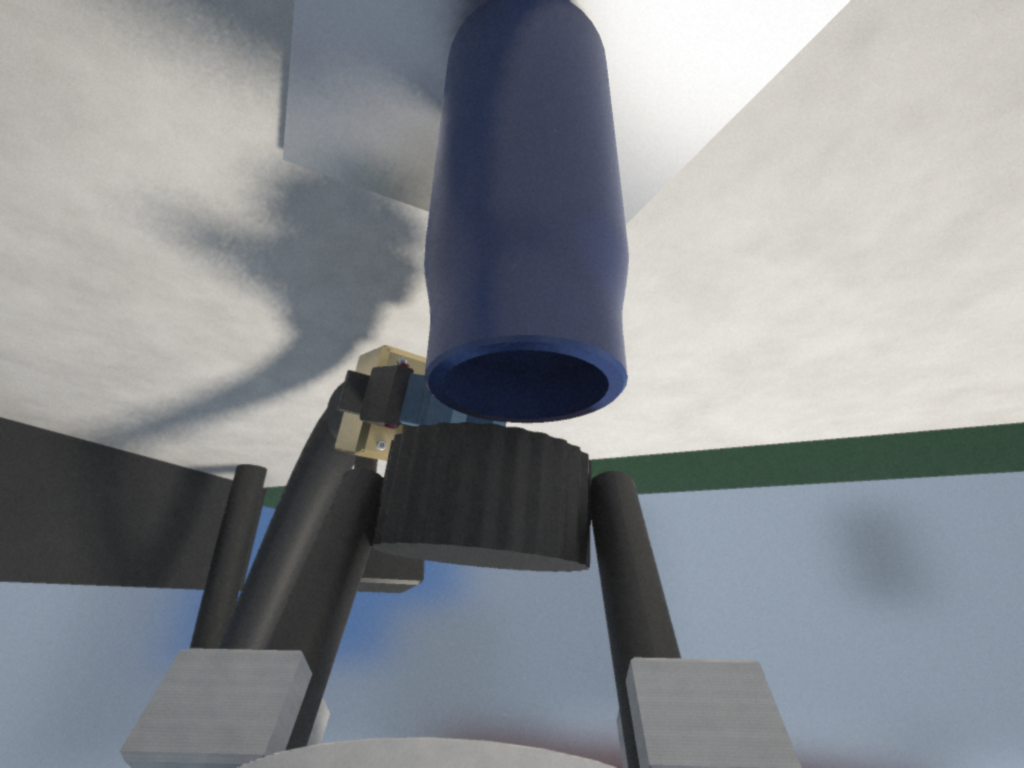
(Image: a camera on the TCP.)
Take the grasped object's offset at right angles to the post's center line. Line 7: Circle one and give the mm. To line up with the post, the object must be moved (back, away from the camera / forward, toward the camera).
Forward, toward the camera, 25.5 mm
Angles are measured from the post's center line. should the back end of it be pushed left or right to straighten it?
right
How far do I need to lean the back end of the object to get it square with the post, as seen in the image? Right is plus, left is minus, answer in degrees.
4.0°
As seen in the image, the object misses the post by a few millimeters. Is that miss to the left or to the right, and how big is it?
To the left, 9.2 mm
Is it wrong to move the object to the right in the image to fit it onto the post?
No
